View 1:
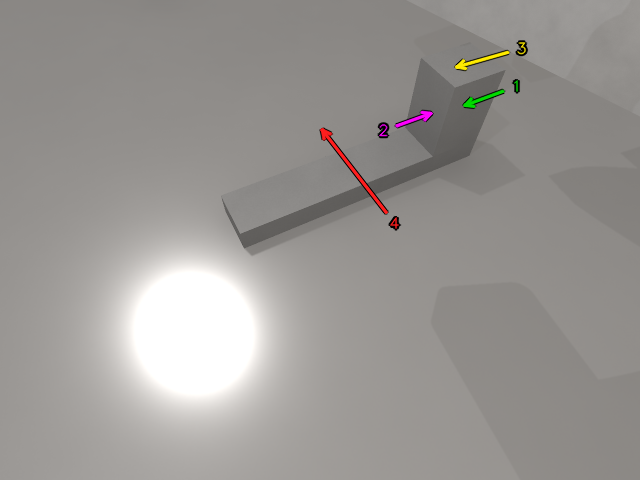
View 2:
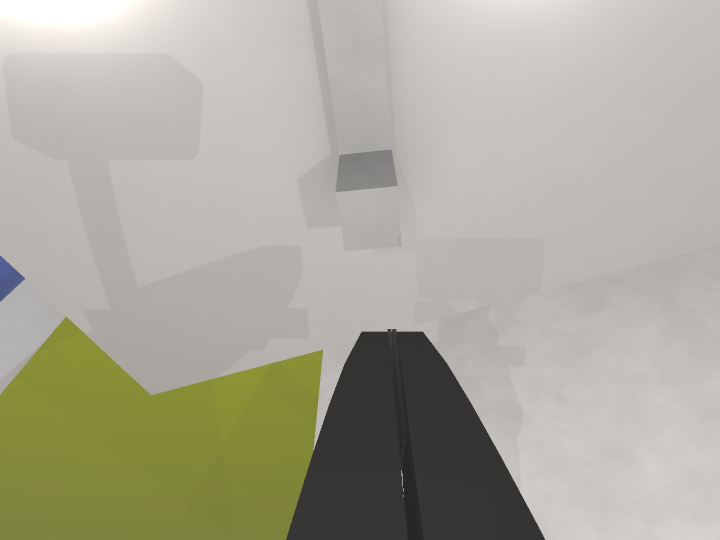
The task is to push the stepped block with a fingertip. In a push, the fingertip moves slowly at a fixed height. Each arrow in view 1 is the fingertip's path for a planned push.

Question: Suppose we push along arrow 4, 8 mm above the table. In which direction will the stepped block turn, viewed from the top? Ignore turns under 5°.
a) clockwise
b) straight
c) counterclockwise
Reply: a
